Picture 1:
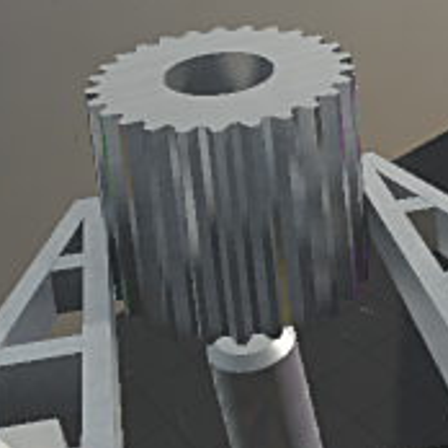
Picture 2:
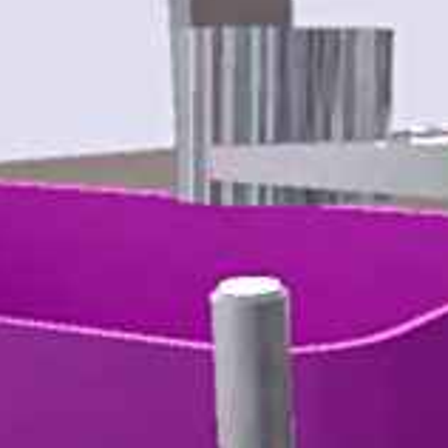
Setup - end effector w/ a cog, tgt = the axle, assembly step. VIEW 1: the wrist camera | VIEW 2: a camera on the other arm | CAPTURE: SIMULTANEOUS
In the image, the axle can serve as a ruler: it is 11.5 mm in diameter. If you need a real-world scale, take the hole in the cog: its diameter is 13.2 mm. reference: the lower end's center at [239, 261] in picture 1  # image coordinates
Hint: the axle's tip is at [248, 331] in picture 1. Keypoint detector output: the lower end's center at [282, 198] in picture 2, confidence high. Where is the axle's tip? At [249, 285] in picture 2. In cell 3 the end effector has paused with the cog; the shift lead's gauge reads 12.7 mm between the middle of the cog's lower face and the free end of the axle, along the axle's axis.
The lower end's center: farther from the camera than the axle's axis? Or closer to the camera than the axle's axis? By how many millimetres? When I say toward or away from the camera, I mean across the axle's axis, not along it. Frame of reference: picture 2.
0.4 mm closer
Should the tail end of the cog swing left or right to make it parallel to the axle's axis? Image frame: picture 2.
left
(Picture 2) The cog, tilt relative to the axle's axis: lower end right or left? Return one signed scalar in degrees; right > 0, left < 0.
-3
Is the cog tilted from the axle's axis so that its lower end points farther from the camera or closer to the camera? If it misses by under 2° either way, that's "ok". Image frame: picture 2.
closer
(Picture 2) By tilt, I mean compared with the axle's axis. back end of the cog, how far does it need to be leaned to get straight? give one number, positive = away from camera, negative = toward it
-6°
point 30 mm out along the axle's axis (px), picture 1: [193, 114]
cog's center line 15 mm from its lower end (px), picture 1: [226, 145]
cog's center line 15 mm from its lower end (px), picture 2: [283, 93]
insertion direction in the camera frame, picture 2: [0.06, 0.95, 0.32]
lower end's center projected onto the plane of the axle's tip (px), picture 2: [285, 284]
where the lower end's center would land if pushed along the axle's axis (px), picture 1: [262, 355]
